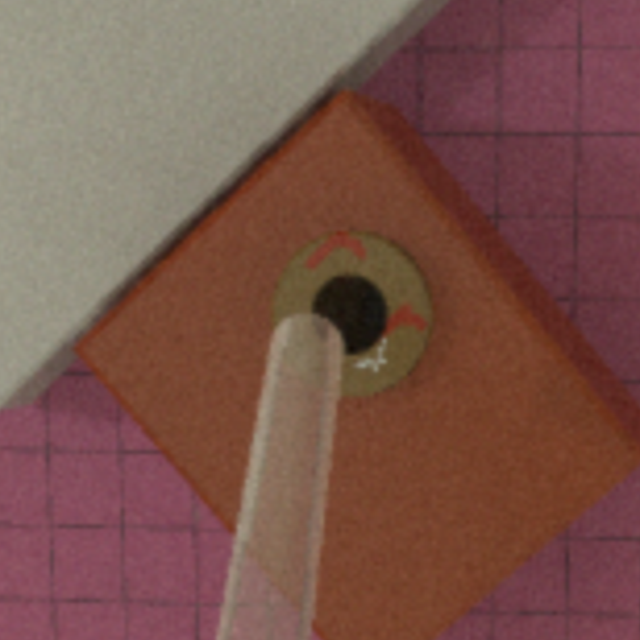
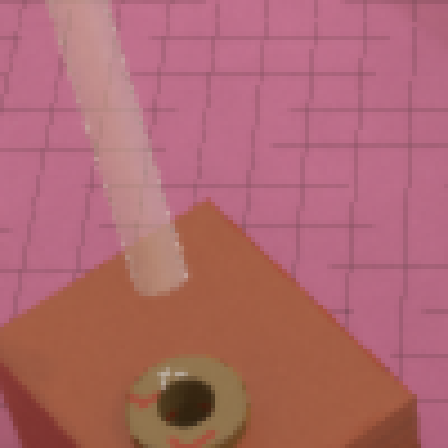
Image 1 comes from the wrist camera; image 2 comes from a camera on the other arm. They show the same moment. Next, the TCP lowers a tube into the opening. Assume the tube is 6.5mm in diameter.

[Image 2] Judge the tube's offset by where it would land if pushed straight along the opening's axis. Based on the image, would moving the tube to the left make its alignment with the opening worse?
No
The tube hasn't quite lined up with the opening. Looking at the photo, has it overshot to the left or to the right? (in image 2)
It has overshot to the right.
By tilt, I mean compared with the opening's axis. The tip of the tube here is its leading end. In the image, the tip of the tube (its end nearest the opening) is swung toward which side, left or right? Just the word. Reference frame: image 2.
right
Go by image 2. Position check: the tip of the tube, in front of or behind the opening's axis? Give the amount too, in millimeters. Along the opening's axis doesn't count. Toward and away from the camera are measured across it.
behind, 2.5 mm
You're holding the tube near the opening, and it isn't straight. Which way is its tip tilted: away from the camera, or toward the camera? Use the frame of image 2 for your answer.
toward
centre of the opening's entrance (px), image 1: (349, 314)
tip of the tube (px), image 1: (306, 348)
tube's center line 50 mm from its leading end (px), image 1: (273, 574)
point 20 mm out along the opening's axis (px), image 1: (310, 318)
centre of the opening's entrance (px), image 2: (185, 402)
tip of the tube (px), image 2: (160, 279)
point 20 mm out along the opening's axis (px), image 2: (162, 308)
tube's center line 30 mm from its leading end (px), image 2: (95, 61)
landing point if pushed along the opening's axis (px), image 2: (187, 386)
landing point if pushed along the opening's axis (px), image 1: (350, 341)
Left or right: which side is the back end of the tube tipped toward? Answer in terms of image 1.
Right
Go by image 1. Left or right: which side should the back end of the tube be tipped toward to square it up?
Left
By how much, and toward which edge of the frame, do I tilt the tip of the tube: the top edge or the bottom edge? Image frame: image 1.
17° toward the bottom edge
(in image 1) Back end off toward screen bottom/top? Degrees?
Toward screen bottom, 17°
